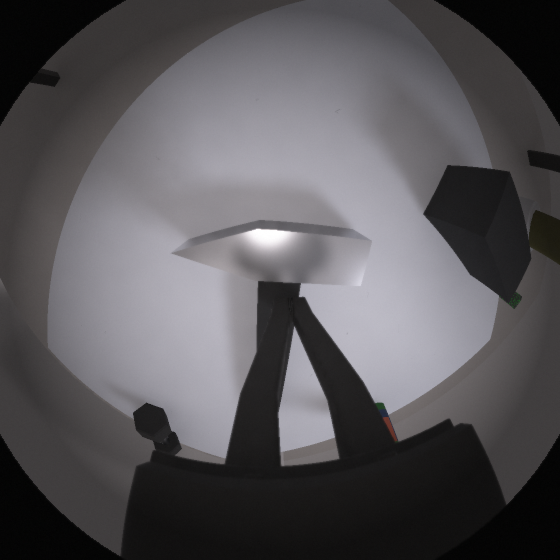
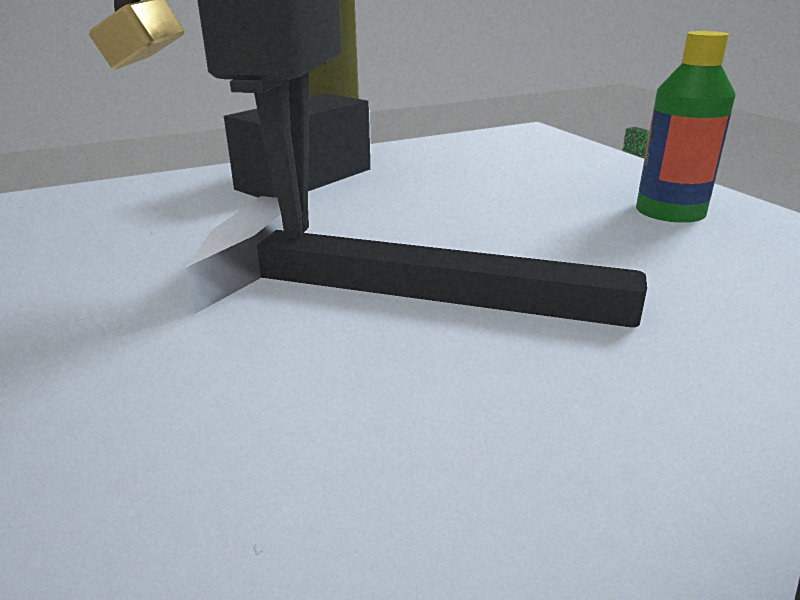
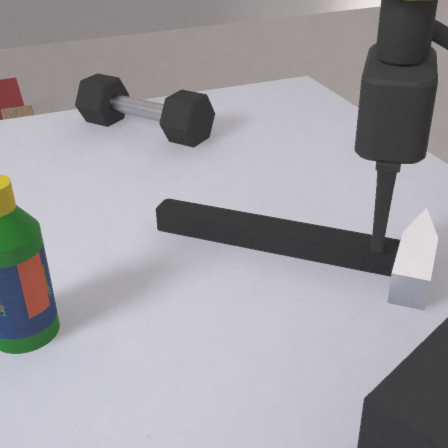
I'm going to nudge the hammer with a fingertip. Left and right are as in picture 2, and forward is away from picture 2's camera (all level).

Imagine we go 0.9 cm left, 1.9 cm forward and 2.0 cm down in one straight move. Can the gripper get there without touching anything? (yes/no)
no
